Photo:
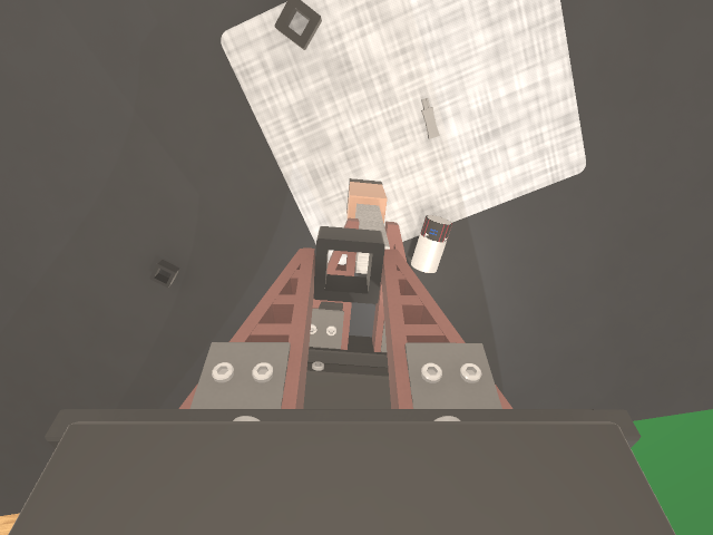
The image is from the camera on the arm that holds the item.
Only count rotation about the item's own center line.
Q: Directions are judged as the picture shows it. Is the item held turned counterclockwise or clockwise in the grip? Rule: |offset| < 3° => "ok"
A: Clockwise
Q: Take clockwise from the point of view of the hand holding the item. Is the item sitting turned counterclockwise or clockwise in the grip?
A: Clockwise
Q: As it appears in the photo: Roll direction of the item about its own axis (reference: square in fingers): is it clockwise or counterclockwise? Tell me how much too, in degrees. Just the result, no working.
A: 4° clockwise
